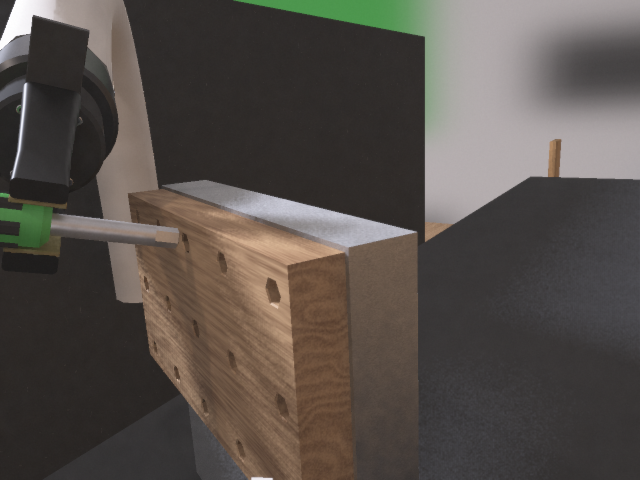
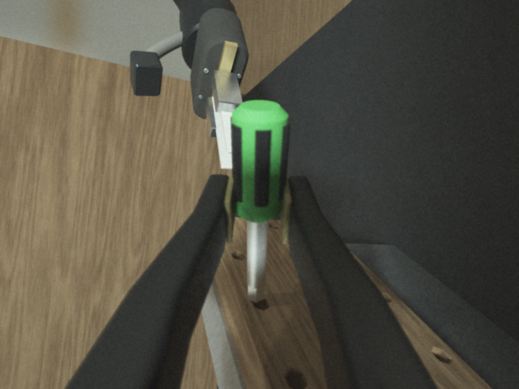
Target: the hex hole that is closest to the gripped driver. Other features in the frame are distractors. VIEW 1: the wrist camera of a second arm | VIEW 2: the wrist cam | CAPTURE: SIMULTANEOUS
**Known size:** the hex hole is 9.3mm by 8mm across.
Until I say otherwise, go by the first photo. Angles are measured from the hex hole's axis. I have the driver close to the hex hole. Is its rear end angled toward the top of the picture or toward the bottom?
Top
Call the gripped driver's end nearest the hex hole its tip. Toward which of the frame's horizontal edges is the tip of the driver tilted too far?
Toward the bottom edge
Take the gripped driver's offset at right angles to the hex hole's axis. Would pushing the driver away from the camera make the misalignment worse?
No
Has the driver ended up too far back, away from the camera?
No
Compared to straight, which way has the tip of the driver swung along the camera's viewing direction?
Toward the camera
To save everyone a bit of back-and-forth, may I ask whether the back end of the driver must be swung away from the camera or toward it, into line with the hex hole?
Toward
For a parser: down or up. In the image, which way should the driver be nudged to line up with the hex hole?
down
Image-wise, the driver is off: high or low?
High
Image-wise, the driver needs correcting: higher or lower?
Lower
